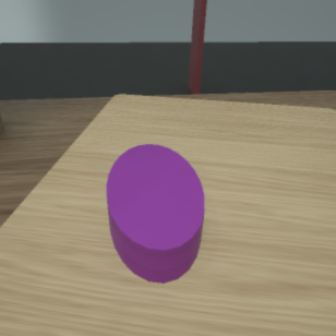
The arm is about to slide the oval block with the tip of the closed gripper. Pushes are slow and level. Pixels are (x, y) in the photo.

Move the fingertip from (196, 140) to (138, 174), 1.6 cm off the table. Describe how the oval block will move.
It slides, and turns counterclockwise by about 20° (seen from above).

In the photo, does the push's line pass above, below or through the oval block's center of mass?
Above it
